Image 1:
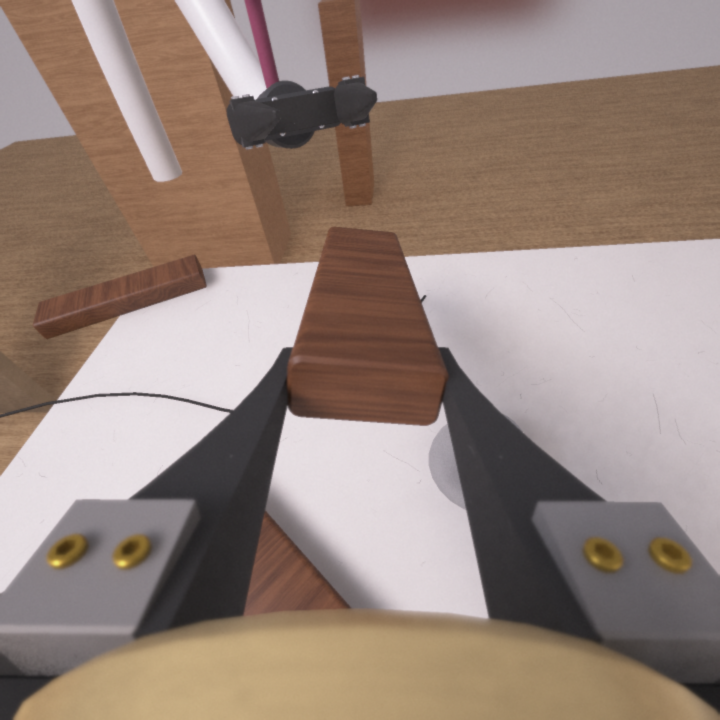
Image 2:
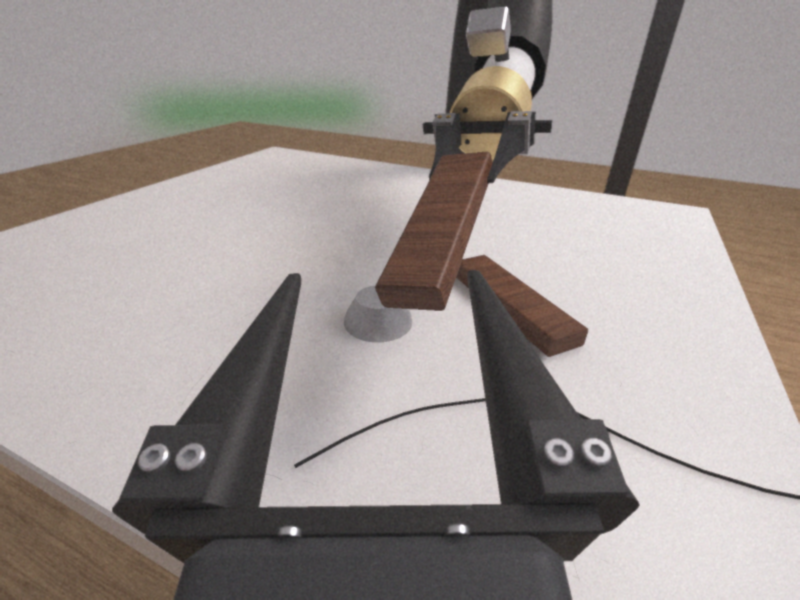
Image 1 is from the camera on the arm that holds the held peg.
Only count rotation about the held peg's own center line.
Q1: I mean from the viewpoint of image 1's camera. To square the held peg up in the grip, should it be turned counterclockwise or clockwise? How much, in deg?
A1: 6° counterclockwise
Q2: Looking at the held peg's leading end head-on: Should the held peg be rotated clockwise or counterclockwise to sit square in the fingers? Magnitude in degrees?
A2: 6° clockwise
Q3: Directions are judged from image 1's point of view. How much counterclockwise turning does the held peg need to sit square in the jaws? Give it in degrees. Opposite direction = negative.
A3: 6
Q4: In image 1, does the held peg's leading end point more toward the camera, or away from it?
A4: away
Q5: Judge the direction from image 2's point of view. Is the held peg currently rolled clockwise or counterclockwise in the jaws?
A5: counterclockwise
